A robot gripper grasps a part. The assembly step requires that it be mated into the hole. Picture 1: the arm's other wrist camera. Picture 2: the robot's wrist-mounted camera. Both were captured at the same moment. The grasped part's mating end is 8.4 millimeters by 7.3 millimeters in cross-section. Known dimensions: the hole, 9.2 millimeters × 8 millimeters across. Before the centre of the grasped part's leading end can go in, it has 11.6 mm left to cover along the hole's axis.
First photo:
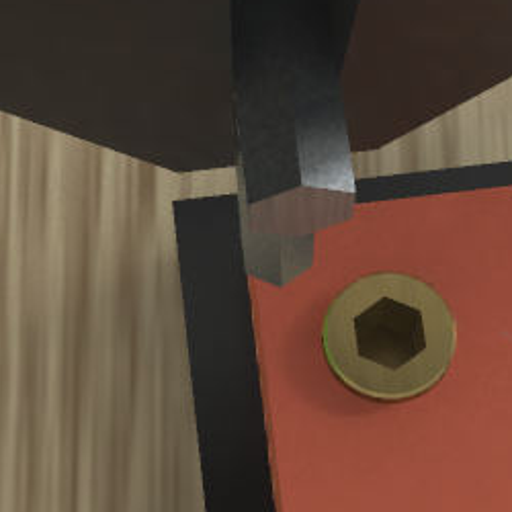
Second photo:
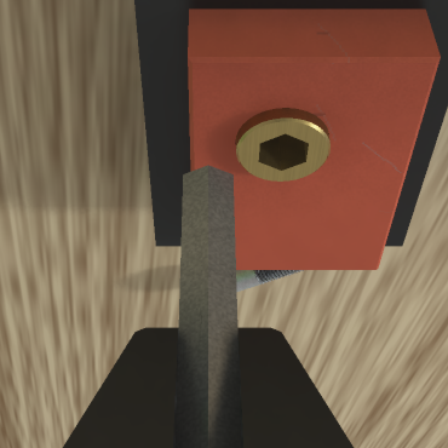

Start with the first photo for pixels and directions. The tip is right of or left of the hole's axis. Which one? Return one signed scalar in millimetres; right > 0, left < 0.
-13.6
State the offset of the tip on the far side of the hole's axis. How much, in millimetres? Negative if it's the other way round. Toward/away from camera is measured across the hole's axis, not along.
3.7
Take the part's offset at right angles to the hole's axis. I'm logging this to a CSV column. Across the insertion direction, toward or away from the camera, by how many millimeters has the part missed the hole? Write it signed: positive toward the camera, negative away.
-3.7
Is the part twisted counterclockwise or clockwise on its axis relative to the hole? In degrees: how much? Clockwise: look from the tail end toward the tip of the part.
0 degrees
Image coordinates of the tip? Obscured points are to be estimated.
[276, 253]
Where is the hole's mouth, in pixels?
[389, 333]
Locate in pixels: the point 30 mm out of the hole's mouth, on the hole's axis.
[415, 229]
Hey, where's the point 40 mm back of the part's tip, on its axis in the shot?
[273, 58]
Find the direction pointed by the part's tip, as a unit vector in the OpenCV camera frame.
[0.03, 0.22, 0.98]
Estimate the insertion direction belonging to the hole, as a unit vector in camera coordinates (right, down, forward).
[0.03, 0.22, 0.98]
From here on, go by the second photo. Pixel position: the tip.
[208, 181]
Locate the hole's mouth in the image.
[283, 152]
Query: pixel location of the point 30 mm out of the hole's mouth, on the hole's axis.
[297, 314]
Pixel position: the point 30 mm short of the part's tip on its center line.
[208, 371]
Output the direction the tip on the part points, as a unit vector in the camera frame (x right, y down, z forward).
[0.00, -0.73, 0.68]
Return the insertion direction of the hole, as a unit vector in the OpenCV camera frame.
[0.00, -0.73, 0.68]
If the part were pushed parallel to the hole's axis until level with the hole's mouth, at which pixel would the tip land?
[208, 124]
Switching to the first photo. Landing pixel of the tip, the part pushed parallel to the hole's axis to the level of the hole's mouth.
[277, 291]
